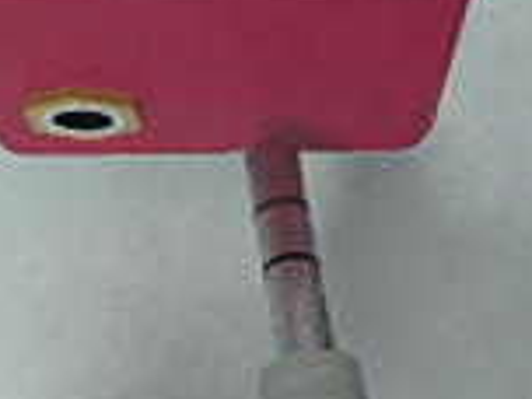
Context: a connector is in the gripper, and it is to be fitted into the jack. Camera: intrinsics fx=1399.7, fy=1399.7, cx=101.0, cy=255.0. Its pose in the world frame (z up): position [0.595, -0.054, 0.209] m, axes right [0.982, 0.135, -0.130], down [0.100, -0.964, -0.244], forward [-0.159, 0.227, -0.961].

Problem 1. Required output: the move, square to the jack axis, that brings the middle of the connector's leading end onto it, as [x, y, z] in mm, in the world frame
[-21.4, -2.3, 5.2]
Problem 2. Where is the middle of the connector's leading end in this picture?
(270, 149)
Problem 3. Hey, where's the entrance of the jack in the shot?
(82, 120)
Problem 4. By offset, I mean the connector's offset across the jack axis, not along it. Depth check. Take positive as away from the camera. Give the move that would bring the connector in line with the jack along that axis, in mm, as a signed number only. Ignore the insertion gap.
-3
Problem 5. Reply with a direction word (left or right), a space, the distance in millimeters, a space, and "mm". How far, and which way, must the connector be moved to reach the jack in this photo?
left 22 mm
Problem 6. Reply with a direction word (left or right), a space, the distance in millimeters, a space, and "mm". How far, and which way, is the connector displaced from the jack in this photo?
right 22 mm
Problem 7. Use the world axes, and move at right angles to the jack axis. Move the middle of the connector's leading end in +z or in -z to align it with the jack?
+z
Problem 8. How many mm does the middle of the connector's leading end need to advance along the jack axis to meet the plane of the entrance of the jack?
2 mm
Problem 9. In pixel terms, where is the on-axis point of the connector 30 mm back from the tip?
(309, 374)
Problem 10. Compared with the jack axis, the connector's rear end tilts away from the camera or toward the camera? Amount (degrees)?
toward, 19°
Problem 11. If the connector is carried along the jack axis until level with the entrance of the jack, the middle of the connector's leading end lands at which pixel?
(270, 132)
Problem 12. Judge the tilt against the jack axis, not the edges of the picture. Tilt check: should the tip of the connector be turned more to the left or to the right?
right
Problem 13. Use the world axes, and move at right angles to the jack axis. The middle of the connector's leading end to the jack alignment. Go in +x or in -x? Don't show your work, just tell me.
-x
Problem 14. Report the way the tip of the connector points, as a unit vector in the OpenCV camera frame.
[-0.07, -0.83, 0.55]
